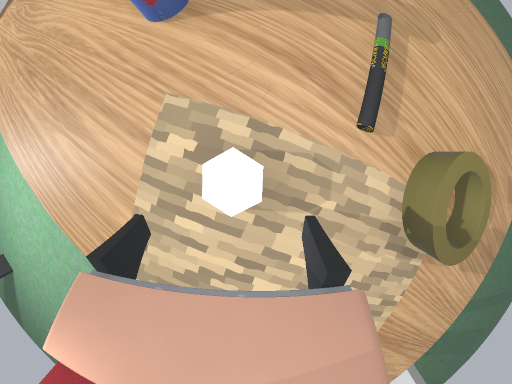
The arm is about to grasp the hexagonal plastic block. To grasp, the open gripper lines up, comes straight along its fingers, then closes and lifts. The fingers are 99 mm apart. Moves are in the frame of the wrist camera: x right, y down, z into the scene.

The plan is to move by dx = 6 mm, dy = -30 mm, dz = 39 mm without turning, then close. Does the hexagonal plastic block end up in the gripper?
Yes.

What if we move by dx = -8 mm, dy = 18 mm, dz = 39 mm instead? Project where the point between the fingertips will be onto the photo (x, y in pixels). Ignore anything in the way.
[218, 240]
